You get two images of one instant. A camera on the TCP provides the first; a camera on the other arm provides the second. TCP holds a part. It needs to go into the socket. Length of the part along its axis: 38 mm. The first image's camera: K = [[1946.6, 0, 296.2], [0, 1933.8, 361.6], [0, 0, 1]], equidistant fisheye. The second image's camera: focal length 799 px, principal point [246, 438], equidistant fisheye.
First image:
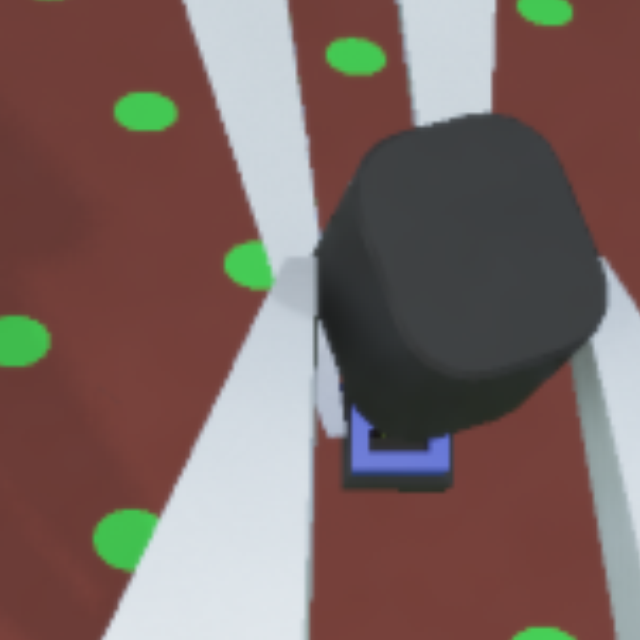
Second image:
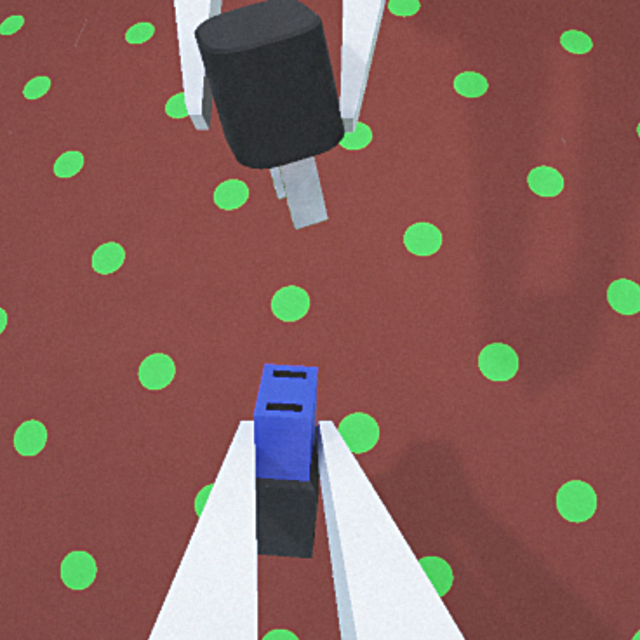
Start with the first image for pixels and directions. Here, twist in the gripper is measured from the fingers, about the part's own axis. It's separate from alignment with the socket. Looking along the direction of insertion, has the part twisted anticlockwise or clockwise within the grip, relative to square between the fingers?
anticlockwise
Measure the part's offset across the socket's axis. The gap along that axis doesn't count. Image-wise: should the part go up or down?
Up
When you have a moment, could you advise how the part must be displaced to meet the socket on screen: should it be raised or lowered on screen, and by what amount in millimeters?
Raised, 1.0 mm
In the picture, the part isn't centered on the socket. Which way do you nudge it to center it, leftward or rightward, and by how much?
Rightward, 2.5 mm
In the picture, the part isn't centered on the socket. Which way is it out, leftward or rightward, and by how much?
Leftward, 2.5 mm
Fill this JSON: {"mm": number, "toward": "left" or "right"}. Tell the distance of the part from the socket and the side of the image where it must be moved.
{"mm": 2.5, "toward": "right"}
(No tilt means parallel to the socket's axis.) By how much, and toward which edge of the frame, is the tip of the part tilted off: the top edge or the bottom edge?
11° toward the bottom edge
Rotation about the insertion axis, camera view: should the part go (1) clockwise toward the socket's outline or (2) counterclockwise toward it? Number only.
1
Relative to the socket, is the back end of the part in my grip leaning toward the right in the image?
Yes
